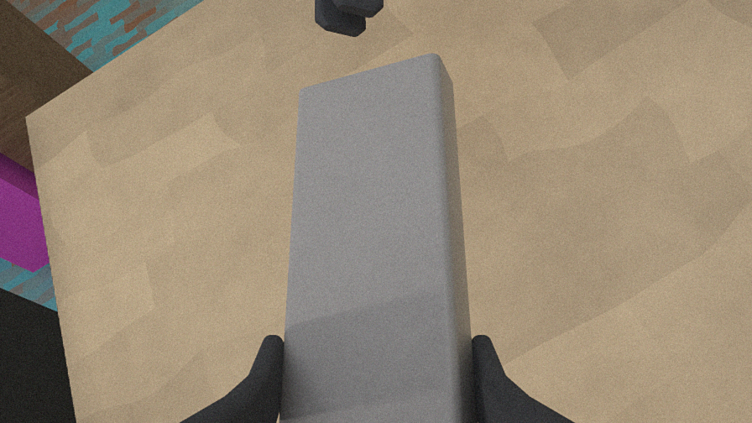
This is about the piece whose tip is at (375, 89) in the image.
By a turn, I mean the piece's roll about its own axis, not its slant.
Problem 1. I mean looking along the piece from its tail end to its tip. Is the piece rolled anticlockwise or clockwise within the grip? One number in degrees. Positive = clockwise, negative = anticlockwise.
-22

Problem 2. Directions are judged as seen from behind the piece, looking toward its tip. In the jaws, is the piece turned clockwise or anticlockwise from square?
anticlockwise

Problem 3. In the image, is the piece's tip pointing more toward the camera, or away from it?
away

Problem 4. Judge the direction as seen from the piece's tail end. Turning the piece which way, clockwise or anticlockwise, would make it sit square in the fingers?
clockwise
